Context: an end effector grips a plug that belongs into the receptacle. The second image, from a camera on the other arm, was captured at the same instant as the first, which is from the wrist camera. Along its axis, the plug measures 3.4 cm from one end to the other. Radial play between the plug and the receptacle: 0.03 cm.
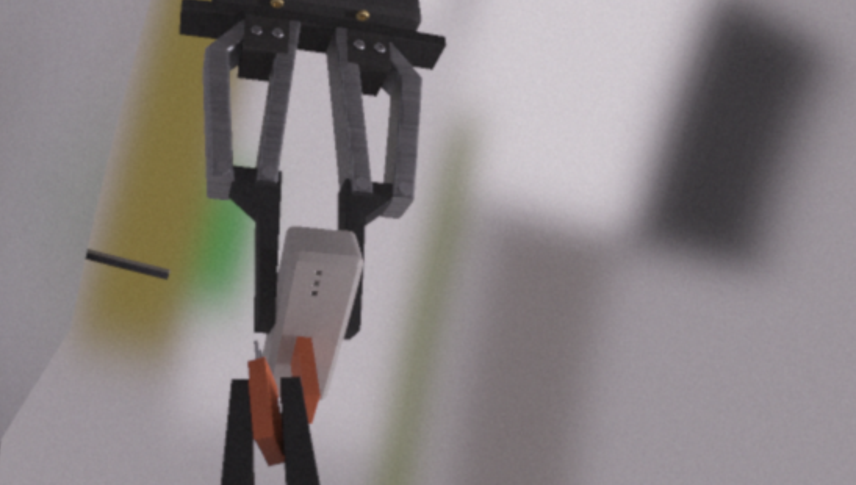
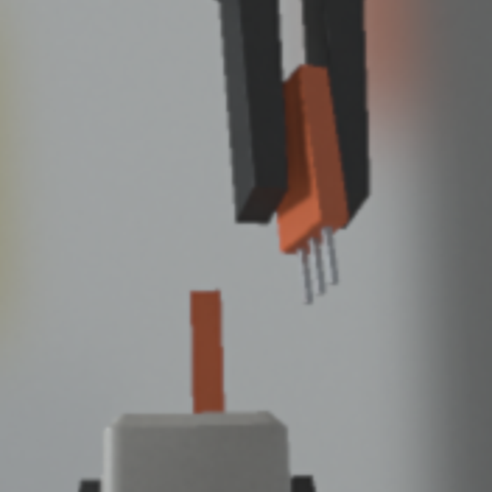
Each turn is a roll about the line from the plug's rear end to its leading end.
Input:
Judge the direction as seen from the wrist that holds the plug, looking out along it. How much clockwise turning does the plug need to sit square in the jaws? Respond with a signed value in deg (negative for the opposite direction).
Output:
14.5
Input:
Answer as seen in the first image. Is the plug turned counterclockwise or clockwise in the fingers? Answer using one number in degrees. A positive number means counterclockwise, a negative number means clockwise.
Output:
14.5
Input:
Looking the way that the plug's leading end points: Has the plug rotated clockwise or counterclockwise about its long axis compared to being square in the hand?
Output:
Counterclockwise
